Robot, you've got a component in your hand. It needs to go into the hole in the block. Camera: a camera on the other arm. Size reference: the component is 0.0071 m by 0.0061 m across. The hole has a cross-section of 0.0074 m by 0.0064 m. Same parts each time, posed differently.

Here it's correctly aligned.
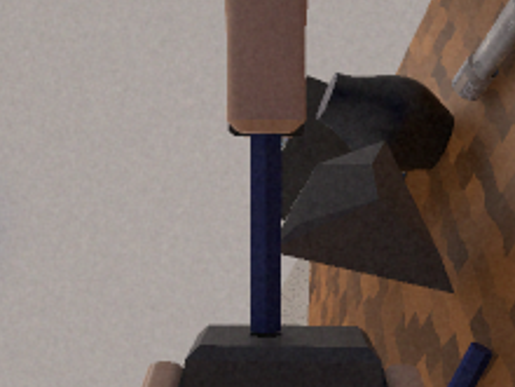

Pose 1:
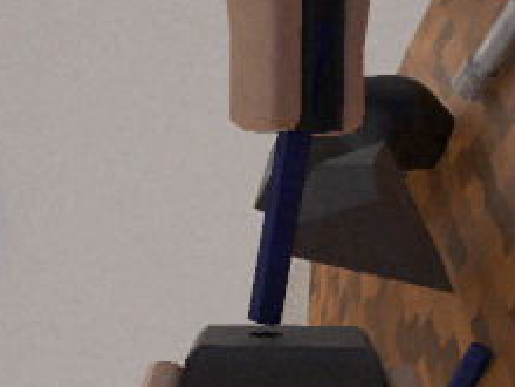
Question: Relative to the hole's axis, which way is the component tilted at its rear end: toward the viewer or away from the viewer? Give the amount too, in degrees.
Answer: toward, 3°

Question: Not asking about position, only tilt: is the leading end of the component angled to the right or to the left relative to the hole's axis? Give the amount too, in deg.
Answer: left, 9°
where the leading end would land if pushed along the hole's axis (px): (264, 330)

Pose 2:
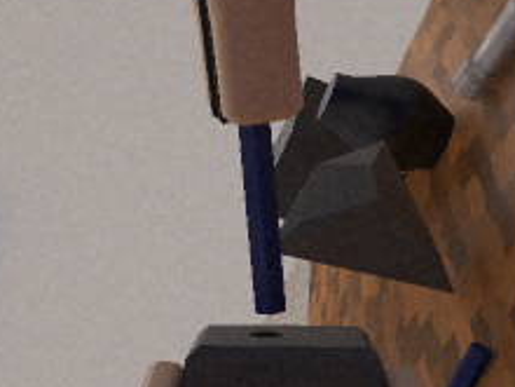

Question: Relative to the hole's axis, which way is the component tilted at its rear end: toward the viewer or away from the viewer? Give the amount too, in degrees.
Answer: toward, 9°

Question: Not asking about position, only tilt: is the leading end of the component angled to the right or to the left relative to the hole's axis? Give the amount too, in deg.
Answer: right, 5°
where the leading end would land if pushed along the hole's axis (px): (270, 333)

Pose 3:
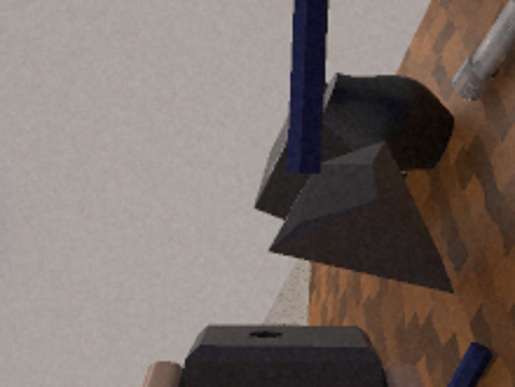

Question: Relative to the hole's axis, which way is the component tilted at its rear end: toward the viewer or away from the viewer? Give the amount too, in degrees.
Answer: toward, 5°

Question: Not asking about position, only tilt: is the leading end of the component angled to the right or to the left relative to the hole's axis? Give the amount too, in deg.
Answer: left, 2°
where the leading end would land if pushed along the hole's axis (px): (302, 335)
